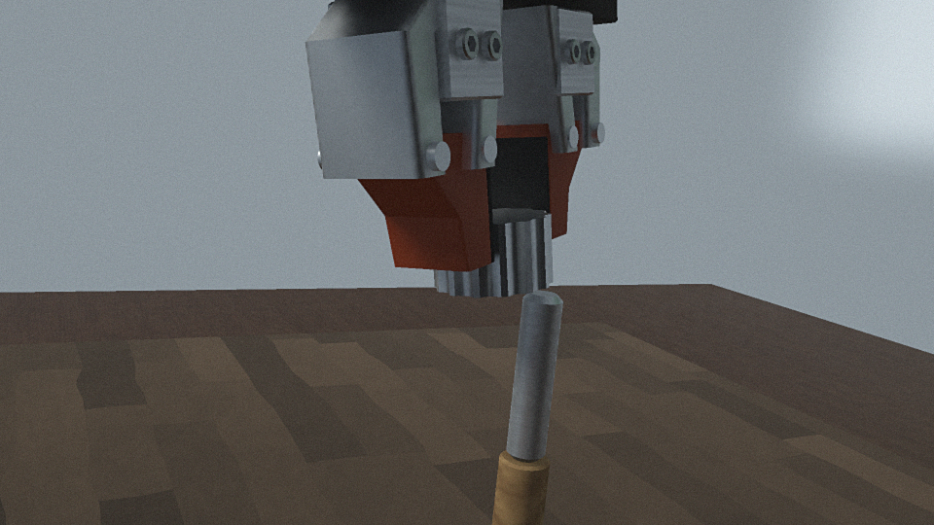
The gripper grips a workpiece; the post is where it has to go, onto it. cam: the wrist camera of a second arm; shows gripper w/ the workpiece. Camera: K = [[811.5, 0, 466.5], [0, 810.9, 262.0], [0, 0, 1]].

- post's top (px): (543, 293)
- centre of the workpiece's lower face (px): (493, 283)
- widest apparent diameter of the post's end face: 28 px
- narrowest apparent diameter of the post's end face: 6 px
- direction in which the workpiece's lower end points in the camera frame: [0.05, 0.98, 0.19]
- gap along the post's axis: 2 mm
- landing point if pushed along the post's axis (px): (492, 292)
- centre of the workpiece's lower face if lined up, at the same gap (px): (544, 284)
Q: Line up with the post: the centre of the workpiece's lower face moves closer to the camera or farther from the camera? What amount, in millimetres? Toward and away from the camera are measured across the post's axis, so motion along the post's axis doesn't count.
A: farther, 5 mm
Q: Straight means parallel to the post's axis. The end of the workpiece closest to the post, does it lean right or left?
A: It leans right.
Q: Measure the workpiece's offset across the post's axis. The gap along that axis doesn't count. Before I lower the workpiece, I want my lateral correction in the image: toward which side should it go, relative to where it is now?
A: The right.
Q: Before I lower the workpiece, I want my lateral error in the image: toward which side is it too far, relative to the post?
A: The left.
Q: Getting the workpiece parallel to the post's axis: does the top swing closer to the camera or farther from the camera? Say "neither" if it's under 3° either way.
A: neither
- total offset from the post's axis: 11 mm
